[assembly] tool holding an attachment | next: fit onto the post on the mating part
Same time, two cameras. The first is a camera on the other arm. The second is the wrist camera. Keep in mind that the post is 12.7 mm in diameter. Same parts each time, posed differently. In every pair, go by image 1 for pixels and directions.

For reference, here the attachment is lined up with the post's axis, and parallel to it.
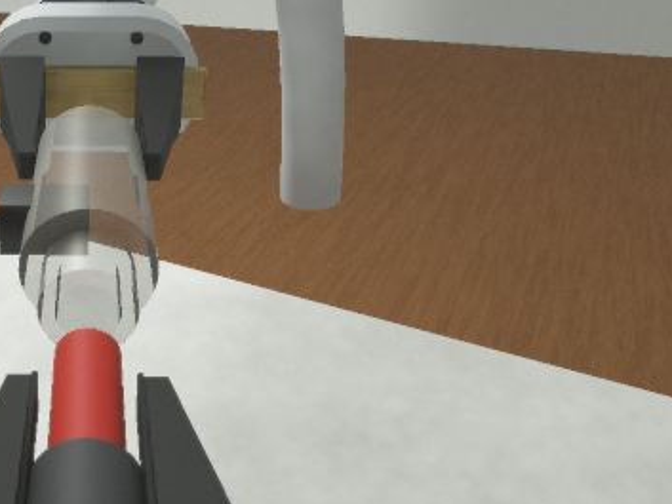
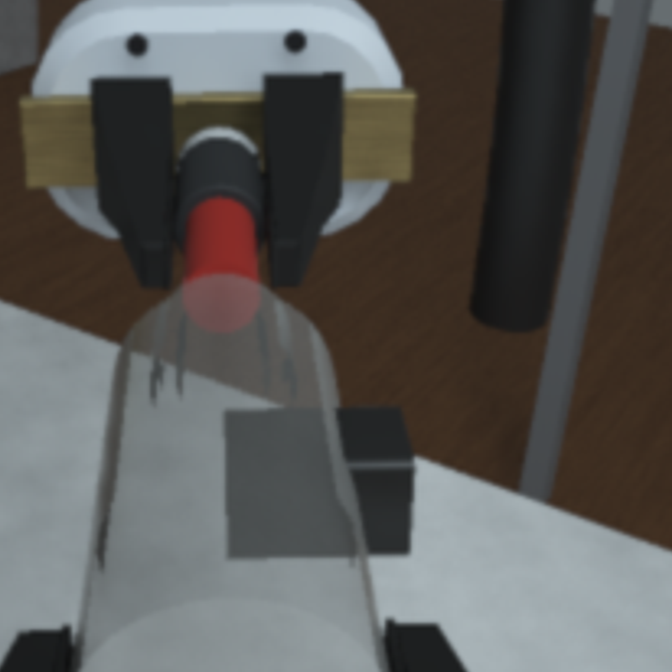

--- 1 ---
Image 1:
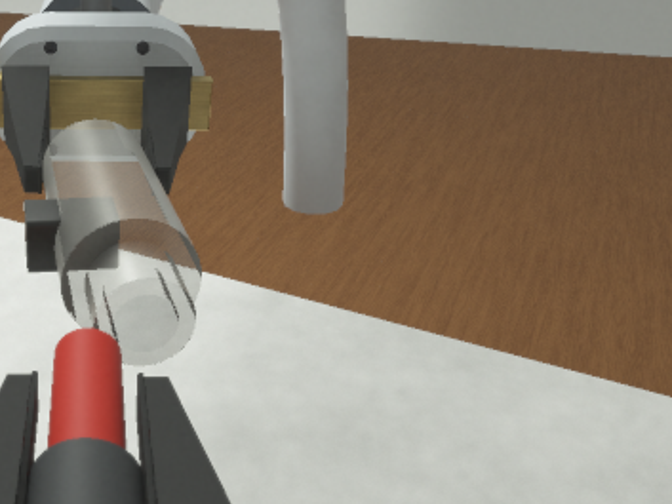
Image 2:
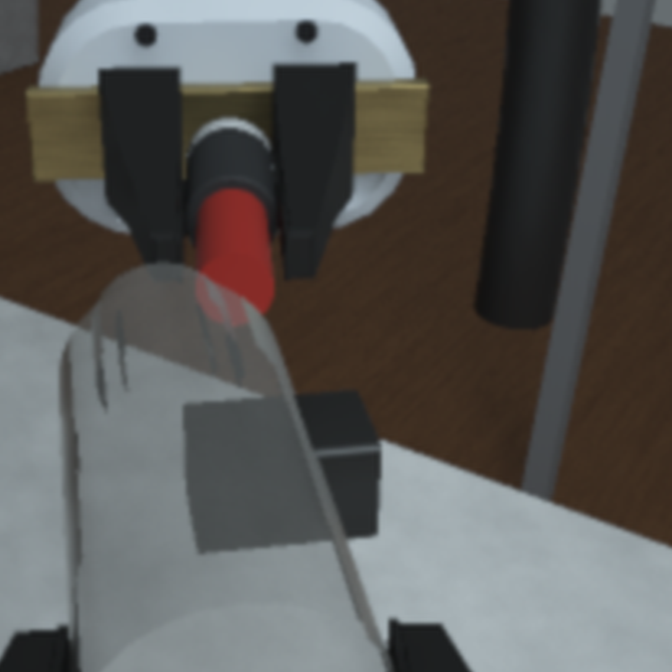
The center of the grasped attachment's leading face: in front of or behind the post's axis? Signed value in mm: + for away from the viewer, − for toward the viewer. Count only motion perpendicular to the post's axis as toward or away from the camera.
1
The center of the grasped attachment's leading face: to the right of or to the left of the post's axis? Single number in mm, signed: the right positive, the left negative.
12
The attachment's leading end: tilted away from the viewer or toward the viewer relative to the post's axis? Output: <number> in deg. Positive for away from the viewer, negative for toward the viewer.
-1
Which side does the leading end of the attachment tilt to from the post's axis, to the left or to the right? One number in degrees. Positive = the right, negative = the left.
7

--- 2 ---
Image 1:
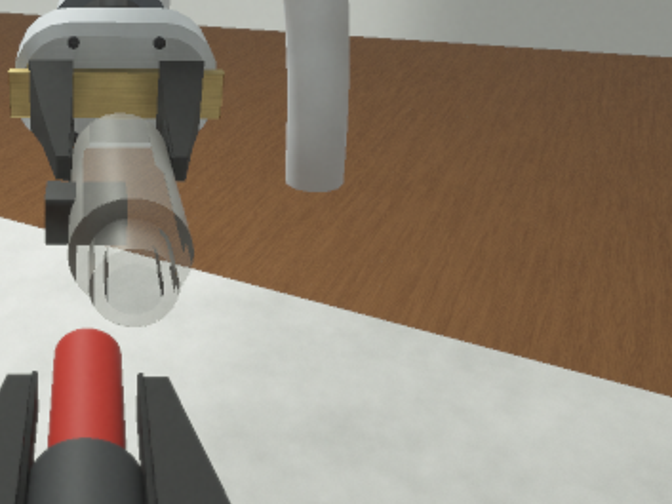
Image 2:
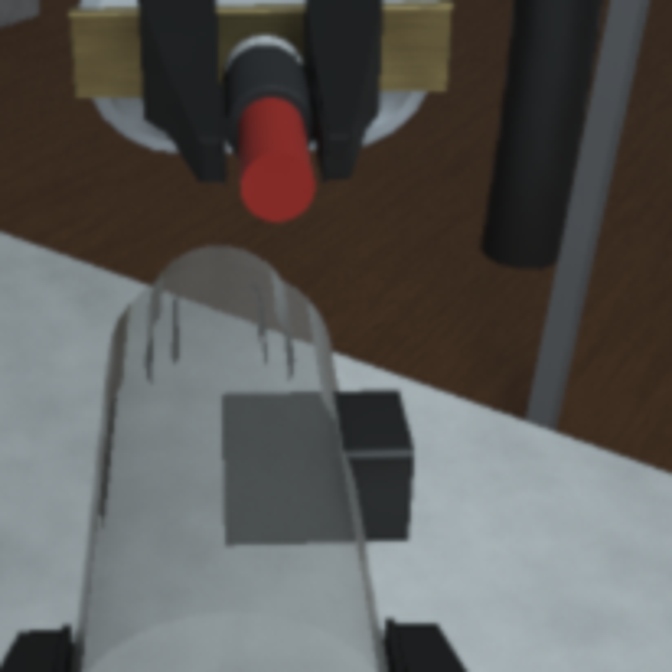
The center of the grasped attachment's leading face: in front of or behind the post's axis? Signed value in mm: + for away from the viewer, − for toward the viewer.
7
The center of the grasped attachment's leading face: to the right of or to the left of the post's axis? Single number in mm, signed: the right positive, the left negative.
10
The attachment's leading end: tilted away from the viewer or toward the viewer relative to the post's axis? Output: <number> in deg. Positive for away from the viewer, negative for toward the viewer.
-2
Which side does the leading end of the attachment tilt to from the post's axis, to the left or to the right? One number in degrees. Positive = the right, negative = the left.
0

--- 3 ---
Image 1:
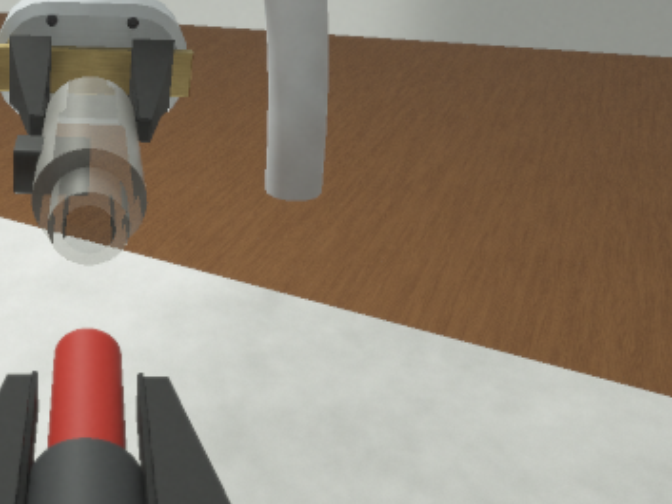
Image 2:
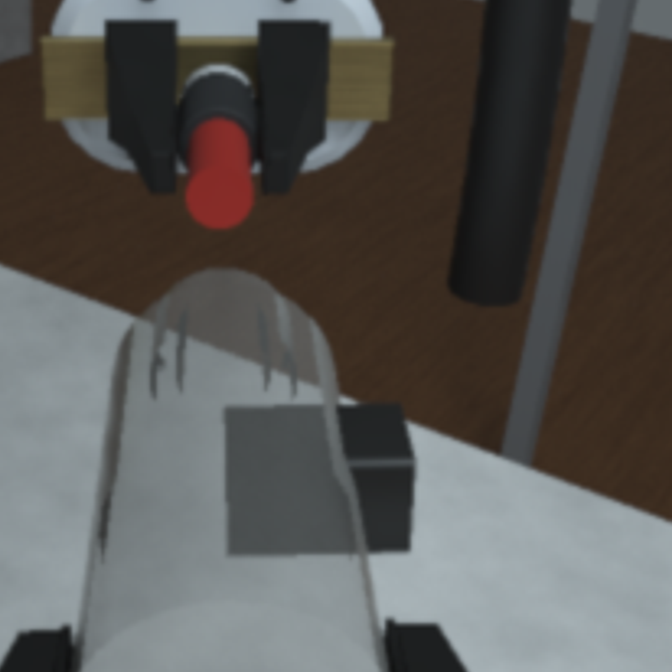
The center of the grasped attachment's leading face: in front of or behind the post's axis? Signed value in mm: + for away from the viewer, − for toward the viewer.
2
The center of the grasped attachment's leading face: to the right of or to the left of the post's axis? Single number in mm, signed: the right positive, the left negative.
0
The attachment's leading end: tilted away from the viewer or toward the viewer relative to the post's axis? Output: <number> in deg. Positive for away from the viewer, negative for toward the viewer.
-1
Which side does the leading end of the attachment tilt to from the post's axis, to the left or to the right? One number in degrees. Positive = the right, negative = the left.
0

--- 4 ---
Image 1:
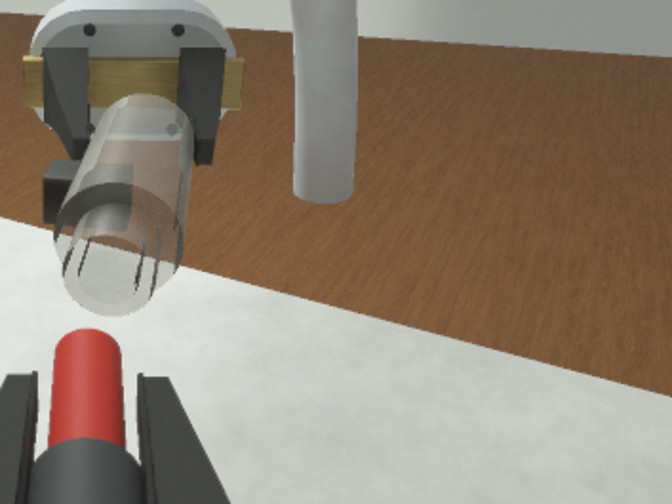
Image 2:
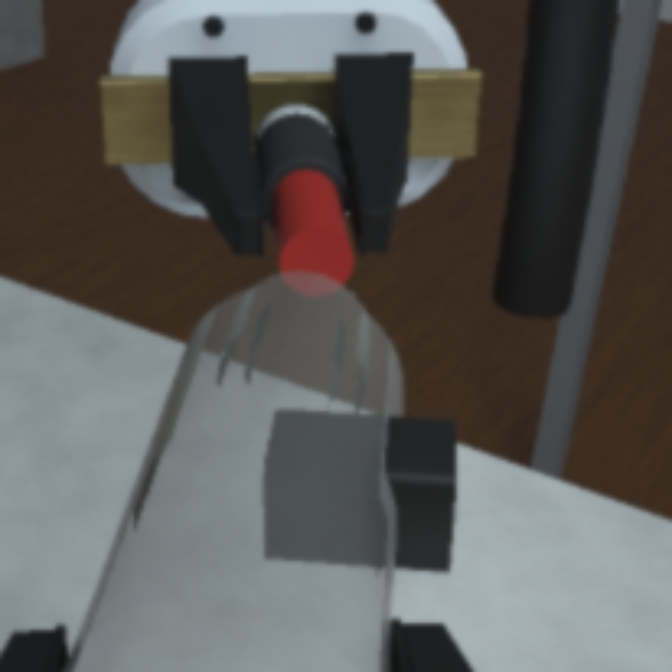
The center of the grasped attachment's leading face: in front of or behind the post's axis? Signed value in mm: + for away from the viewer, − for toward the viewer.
0
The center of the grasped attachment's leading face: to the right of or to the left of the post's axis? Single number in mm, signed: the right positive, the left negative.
4
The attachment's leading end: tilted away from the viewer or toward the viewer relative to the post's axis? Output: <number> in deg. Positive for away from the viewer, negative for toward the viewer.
-1
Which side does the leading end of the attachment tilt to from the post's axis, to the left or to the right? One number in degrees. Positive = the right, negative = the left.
-9
